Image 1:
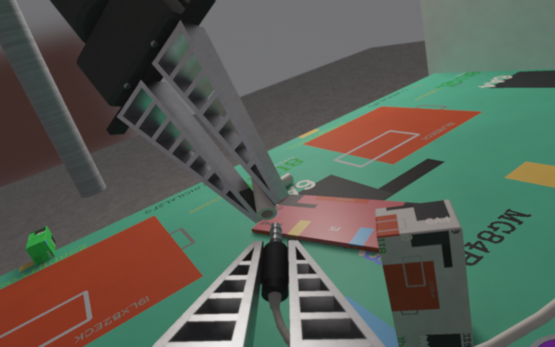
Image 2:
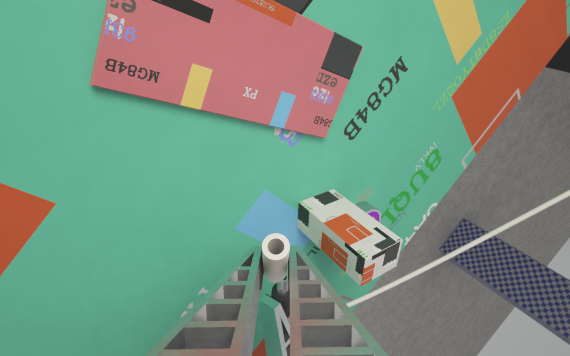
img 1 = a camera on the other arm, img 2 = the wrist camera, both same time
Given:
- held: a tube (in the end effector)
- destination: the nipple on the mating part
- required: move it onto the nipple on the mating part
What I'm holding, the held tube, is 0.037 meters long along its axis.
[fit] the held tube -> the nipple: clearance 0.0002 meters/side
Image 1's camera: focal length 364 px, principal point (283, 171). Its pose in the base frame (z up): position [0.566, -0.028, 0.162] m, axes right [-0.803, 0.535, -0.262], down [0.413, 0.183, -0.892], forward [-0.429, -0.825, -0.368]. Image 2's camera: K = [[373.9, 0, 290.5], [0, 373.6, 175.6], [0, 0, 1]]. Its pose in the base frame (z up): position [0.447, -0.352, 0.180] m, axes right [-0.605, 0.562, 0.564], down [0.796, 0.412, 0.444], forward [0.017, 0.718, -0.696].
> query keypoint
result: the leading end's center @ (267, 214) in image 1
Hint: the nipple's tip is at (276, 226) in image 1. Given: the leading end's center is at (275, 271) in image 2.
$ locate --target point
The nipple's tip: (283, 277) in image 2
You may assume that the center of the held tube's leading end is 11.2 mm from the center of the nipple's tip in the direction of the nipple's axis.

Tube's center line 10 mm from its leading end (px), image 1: (264, 201)
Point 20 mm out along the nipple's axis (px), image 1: (276, 201)
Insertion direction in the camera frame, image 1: [0.00, 0.60, -0.80]
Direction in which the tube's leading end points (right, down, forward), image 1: [0.18, 0.69, -0.70]
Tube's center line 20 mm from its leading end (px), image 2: (275, 258)
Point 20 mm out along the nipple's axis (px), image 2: (285, 257)
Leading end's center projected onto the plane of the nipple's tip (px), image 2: (274, 281)
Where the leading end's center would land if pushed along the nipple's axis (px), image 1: (266, 228)

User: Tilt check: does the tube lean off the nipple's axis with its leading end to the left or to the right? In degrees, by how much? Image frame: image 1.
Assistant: Right, 10°

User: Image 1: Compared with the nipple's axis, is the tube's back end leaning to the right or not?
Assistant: No

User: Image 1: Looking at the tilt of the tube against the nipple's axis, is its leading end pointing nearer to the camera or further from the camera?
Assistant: Further

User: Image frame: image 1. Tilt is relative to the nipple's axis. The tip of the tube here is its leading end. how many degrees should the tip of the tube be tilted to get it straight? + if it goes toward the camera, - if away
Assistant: +7°

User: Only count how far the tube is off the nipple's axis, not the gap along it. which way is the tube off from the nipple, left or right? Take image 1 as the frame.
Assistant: left

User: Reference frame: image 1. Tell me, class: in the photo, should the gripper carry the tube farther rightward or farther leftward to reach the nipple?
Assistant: It should carry it farther rightward.

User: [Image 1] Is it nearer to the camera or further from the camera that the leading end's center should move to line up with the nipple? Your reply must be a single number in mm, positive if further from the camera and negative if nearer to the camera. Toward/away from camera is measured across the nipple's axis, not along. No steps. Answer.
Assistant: -2.1

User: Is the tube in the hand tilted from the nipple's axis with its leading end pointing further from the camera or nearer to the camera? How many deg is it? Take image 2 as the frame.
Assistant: Further, 12°

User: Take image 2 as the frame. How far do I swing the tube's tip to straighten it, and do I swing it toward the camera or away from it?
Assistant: 12°, toward the camera
